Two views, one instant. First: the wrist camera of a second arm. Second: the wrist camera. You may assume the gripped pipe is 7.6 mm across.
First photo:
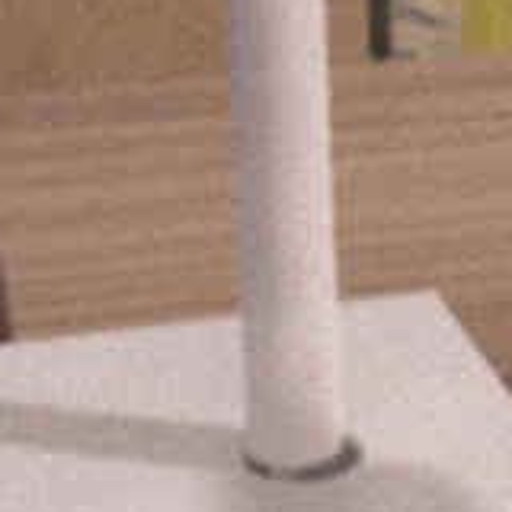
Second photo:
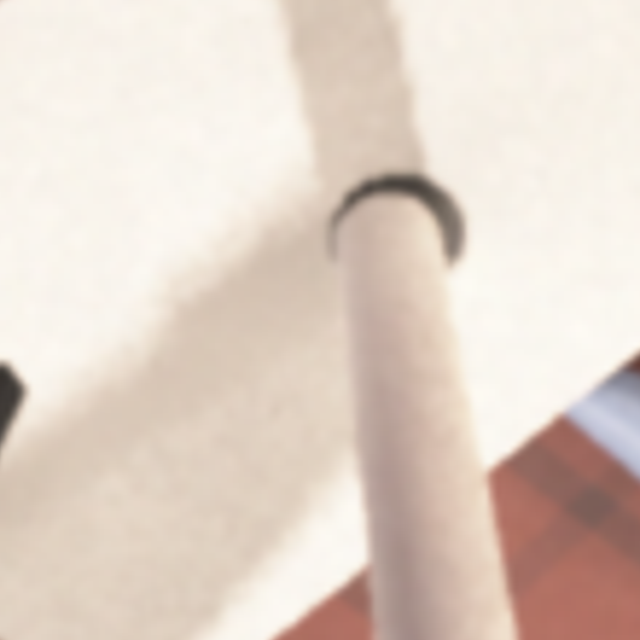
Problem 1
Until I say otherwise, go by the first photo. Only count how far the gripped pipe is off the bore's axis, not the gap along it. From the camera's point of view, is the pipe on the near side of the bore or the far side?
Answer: The near side.
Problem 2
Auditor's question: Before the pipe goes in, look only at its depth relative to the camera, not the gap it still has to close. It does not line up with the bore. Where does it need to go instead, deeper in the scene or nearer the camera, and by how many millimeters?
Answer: Deeper in the scene, 0.7 mm
